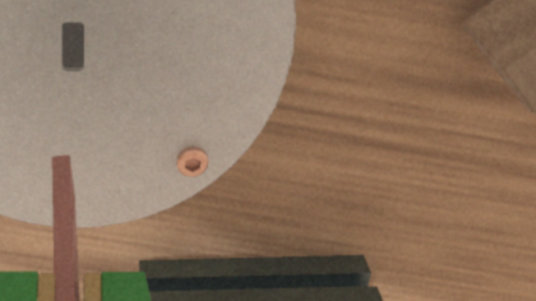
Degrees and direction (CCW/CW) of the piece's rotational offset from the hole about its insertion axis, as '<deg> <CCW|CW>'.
6.0 CCW
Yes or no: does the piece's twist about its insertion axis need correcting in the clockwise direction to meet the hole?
Yes
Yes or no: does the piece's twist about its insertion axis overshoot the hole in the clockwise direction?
No
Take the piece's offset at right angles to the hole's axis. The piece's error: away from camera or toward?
Away from the camera.
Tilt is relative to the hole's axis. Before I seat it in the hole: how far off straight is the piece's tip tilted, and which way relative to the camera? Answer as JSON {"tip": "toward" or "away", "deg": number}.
{"tip": "toward", "deg": 6.5}
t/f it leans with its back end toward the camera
false
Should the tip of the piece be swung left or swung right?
It should be swung right.
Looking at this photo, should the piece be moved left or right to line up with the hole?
It should be moved right.
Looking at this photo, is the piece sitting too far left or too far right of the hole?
It's sitting too far left.
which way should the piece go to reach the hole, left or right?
right
